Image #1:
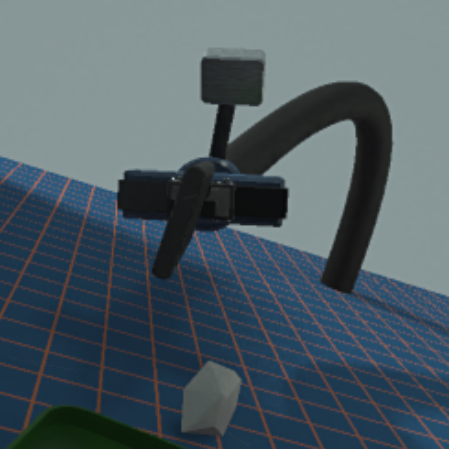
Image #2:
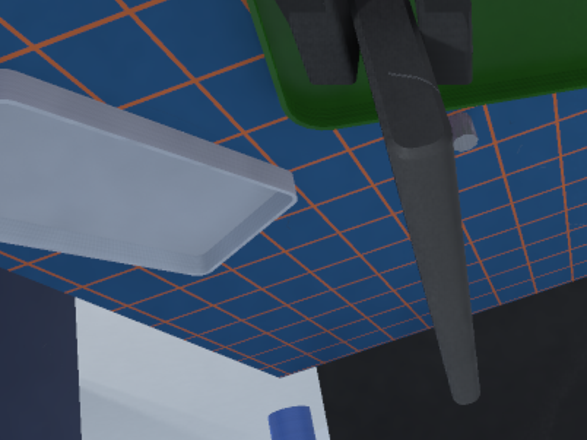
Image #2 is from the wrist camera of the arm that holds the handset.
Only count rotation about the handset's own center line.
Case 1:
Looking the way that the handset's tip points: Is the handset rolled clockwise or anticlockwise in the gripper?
anticlockwise
